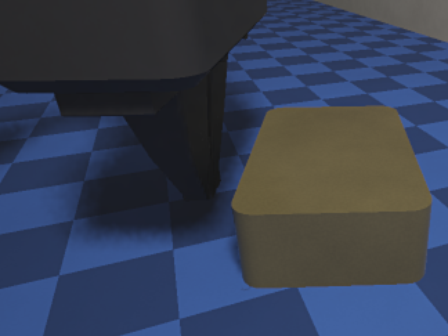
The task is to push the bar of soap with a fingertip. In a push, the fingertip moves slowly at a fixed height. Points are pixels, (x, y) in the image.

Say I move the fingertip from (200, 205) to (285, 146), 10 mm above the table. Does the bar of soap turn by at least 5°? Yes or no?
Yes
